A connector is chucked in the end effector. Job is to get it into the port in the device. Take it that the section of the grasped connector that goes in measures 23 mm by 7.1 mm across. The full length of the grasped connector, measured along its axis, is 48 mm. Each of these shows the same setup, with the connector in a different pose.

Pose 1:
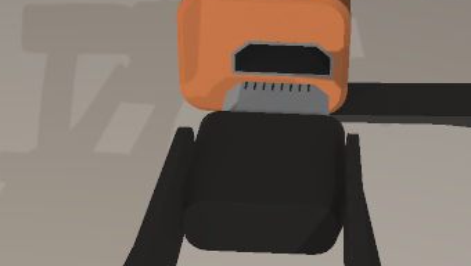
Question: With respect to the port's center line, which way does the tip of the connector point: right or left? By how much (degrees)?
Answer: 0 degrees
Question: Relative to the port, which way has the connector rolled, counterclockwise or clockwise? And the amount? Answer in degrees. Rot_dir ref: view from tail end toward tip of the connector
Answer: 0 degrees
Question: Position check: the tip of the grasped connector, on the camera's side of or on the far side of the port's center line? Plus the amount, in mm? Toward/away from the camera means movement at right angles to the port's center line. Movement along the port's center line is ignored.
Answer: 0 mm
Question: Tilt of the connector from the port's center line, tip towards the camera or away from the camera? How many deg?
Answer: 0 degrees
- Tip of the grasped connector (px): x=277, y=96
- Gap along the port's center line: 19 mm

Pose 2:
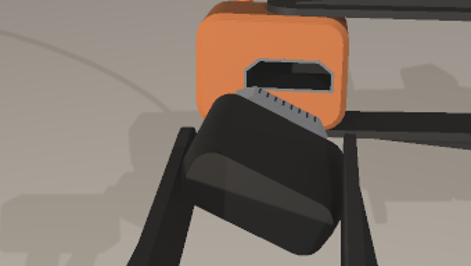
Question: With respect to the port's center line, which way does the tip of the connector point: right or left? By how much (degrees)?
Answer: Right, 1 degree
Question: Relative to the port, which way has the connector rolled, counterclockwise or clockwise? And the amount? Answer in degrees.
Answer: Clockwise, 25 degrees
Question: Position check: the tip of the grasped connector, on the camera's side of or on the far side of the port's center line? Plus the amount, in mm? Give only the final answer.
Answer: Camera's side, 2 mm
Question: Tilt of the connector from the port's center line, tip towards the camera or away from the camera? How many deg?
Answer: Towards, 1 degree
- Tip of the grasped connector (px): x=281, y=115
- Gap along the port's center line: 43 mm

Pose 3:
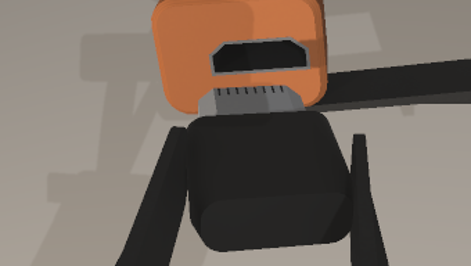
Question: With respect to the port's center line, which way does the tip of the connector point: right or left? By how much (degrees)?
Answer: Left, 11 degrees
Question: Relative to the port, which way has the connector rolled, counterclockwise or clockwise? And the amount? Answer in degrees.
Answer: Clockwise, 7 degrees
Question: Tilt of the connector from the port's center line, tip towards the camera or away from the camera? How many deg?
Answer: Away, 4 degrees
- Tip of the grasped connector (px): x=249, y=100
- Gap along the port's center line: 24 mm
